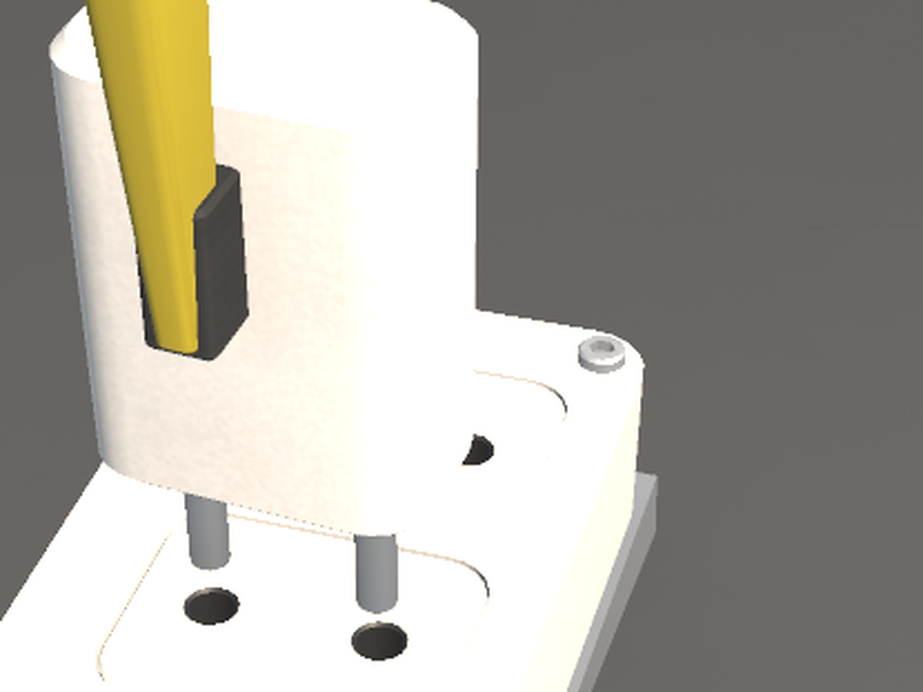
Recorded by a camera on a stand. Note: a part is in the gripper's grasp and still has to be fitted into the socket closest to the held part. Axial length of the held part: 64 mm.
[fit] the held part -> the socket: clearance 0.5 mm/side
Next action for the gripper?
Roll the part 4° anticlockwise, as seen from its back end. Then push it straight in.
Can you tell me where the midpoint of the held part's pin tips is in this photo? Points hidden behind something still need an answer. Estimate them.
(293, 581)
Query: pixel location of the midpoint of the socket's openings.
(294, 623)
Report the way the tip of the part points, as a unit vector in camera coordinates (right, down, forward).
[0.01, 0.73, 0.68]
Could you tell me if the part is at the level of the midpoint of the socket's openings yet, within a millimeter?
no
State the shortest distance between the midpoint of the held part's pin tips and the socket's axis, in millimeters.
0.0 mm
